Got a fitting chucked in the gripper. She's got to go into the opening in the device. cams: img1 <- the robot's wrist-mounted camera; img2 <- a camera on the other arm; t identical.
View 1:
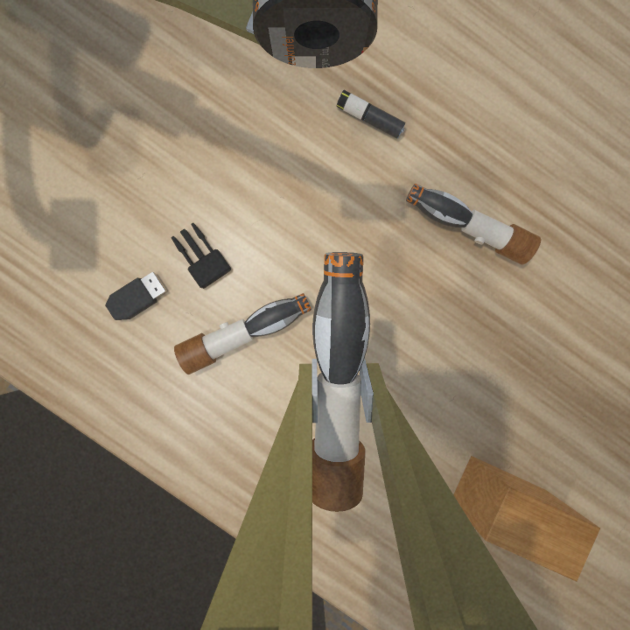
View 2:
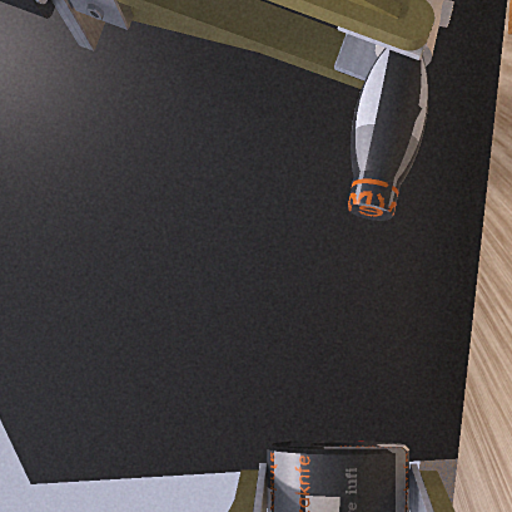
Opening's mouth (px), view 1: (316, 35)
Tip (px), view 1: (344, 254)
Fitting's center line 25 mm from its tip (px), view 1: (340, 333)
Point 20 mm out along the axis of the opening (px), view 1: (316, 111)
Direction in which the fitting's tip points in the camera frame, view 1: [0.02, -0.97, -0.26]
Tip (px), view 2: (370, 212)
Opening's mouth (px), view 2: (335, 444)
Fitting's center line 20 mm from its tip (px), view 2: (386, 133)
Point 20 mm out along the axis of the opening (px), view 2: (336, 359)
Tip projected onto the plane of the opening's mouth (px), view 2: (369, 442)
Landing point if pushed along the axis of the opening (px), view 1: (345, 54)
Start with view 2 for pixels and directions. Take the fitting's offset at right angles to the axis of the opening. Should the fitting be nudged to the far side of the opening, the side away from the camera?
No
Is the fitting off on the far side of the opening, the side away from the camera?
Yes
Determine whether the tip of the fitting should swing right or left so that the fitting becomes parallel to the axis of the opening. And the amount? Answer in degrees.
11 degrees right
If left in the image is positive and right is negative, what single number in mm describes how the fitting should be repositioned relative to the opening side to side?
+8.1 mm
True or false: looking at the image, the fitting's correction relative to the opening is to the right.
False
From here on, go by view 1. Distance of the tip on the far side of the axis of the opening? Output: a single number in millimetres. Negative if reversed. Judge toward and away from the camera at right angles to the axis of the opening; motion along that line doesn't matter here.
9.2
